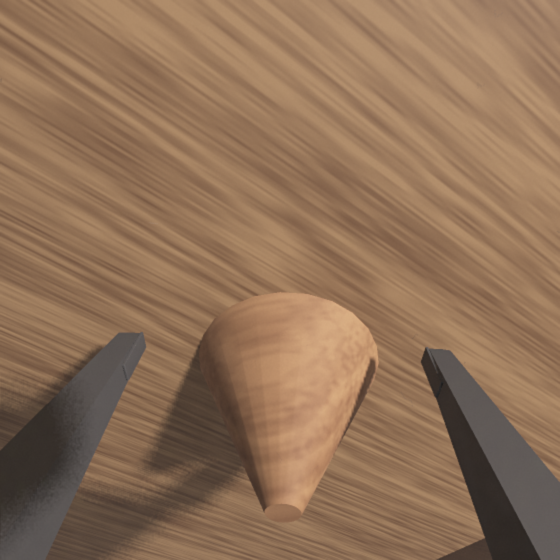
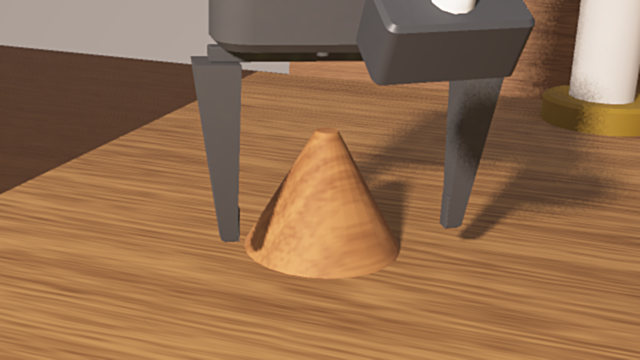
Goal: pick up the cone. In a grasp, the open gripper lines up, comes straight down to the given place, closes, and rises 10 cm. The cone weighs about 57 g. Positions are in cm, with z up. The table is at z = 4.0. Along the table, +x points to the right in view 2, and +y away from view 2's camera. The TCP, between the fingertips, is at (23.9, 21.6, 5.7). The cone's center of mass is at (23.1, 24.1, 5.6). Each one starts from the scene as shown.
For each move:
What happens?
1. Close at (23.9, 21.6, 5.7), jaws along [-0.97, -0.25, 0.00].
It slips out as the fingers close.
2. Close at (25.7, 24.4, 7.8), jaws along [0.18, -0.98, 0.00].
The fingers miss it, and close on air.
